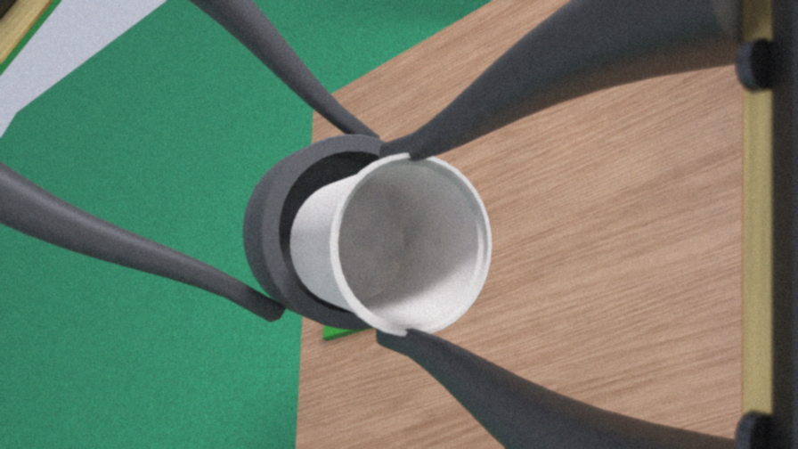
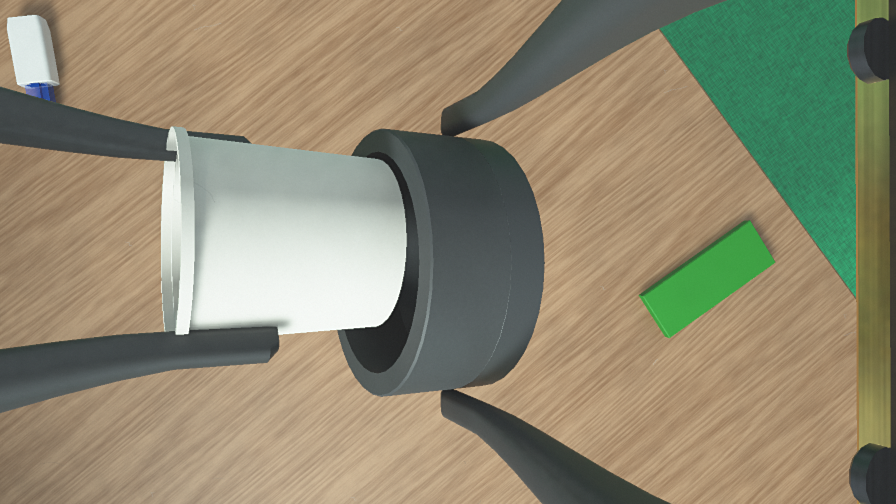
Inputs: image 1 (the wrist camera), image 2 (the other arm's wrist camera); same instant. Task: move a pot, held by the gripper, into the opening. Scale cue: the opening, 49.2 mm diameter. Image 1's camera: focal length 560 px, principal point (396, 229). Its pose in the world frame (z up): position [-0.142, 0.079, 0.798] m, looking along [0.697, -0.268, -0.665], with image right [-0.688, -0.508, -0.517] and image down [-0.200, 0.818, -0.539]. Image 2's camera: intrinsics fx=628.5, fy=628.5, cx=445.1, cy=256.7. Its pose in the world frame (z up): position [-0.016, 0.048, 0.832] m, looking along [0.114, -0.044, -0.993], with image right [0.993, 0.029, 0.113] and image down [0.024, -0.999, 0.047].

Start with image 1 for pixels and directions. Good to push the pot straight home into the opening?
Yes. It's lined up and straight, so guide it straight in.
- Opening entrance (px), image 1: (359, 231)
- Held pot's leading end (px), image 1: (350, 243)
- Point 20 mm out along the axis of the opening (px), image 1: (387, 230)
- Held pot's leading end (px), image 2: (371, 242)
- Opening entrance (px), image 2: (371, 262)
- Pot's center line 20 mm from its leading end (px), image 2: (281, 241)
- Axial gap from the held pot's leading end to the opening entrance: 0.2 mm
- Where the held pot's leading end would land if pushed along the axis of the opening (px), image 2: (372, 242)
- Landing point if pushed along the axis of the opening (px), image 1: (350, 243)
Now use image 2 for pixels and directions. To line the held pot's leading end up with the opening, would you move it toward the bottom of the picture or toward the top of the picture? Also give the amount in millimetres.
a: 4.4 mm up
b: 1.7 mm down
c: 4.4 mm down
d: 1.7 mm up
c
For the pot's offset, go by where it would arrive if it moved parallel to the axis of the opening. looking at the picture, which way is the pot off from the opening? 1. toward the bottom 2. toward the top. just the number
2
